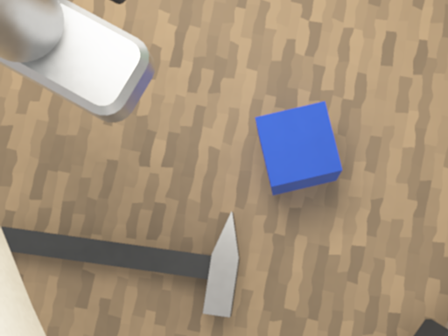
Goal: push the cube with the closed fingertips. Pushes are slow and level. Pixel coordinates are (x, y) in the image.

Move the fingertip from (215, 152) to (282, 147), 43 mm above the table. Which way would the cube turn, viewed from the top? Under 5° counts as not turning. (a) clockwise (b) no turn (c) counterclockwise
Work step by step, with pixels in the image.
In the image, it goes mostly right.
The center of mass is at (297, 150). Projected to the push's height, it's at (298, 146).
The push's line passes through the center of mass.
Pushing right, through the center of mass, slides it with almost no turn.
Answer: b
